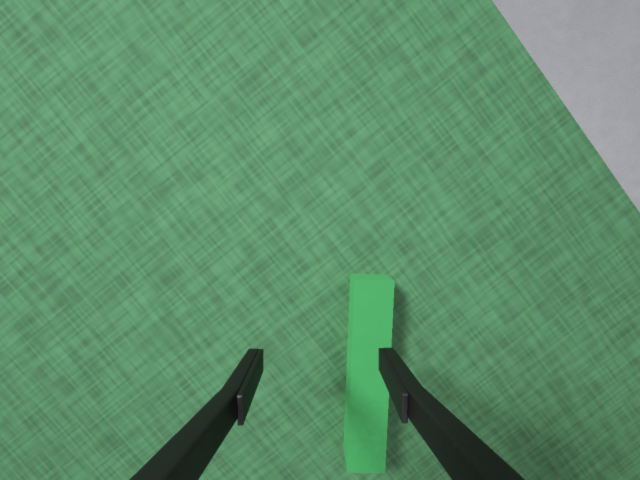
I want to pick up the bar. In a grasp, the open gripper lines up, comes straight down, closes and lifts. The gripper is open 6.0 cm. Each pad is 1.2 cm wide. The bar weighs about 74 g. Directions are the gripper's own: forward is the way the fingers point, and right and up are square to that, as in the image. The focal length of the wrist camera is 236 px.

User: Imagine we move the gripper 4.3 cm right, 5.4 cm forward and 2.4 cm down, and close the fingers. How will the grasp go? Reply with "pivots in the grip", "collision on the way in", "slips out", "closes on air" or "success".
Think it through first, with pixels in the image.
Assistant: Open fingertips: (337, 349) and (416, 348)
Their height above the table: 0.8 cm
Way in: clear.
The fingers overlap it by 1.3 cm from their tips.
Width at the pads: 2.8 cm
Once gripped, the pads press on it about 5° from head-on.
Weight: about 74 g
Center of mass: (367, 369), 1.4 cm horizontally from the middle of where it's gripped
The pads can hold that.
Answer: success

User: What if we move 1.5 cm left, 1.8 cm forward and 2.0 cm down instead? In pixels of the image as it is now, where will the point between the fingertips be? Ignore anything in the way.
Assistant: (295, 374)

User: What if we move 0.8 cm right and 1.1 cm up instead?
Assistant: (336, 338)

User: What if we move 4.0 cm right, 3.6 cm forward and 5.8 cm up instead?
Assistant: (380, 244)
